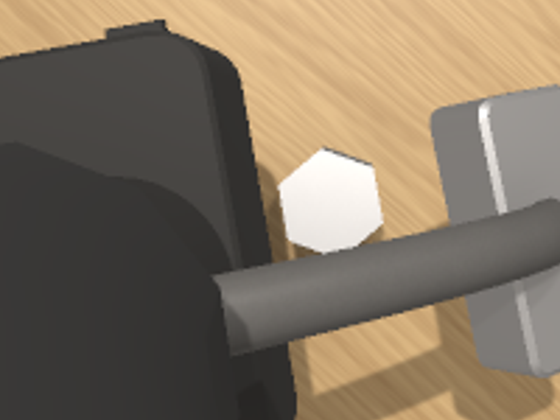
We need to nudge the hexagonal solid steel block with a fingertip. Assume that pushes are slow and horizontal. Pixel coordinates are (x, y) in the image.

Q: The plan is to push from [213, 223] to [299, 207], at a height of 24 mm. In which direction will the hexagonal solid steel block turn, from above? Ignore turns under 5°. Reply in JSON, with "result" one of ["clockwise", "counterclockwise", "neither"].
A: {"result": "neither"}
